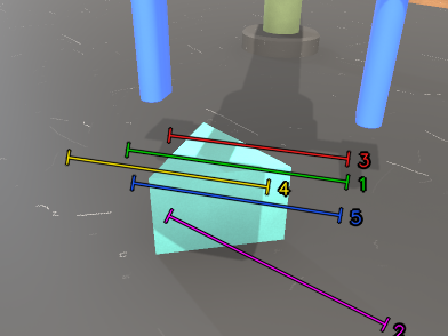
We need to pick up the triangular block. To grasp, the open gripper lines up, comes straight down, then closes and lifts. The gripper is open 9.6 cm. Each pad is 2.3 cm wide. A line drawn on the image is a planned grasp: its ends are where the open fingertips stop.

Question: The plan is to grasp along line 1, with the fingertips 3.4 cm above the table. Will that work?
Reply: Yes
